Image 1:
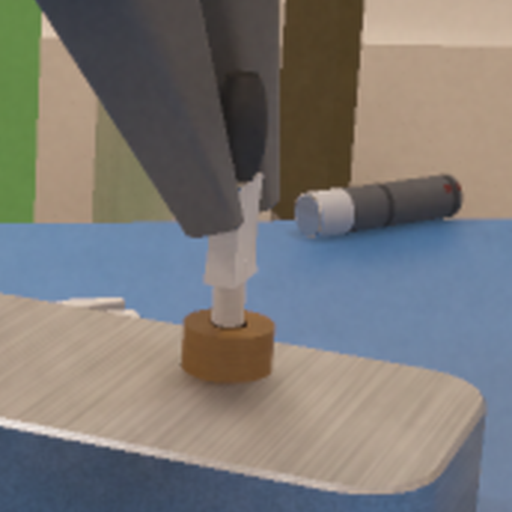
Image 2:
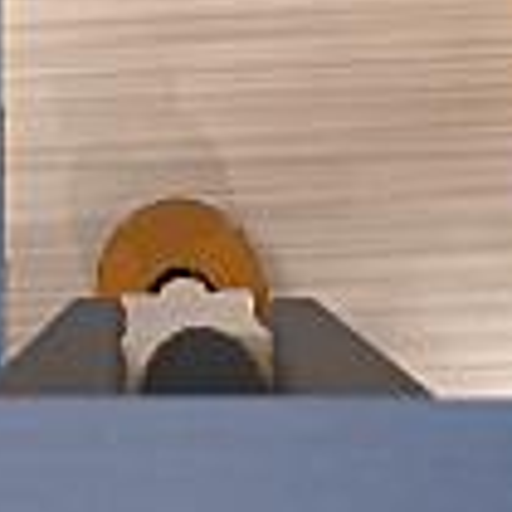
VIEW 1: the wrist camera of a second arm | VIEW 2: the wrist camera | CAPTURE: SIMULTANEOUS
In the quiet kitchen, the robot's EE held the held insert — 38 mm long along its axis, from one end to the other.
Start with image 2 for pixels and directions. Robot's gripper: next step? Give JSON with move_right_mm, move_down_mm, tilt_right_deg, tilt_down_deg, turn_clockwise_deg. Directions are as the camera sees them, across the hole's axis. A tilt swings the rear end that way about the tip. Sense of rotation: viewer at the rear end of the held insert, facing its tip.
{"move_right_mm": -0.2, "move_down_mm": -0.2, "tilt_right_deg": 0, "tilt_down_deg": 0, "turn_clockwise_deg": 0}
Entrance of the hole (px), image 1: (229, 322)
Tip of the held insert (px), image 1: (227, 322)
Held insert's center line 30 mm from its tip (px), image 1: (240, 126)
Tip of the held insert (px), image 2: (184, 311)
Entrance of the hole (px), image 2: (181, 307)
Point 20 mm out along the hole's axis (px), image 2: (193, 367)
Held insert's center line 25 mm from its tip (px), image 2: (200, 390)
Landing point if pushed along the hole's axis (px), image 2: (184, 311)
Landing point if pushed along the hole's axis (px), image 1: (227, 323)

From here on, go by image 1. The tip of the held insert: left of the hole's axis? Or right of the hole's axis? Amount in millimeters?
Left, 0.3 mm

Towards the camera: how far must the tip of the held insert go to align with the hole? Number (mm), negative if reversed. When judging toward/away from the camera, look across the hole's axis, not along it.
-0.1

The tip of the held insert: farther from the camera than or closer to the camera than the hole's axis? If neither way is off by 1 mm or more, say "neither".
neither
